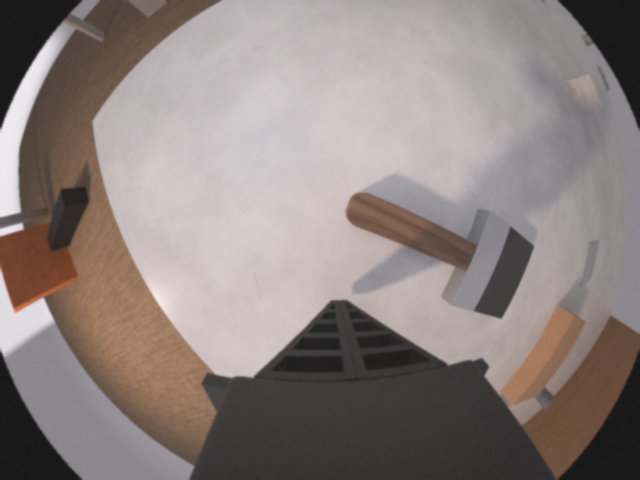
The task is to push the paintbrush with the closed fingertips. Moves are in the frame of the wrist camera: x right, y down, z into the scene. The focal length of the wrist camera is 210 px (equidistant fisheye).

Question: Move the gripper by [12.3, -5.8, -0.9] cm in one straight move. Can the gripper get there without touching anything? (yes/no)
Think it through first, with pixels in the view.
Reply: Path of the gripper's tip: [338, 305] to [505, 212]
Height above the table: 0.8 cm to 0.4 cm
After 5.7 cm, a finger hits the paintbrush at [439, 259].
Answer: no
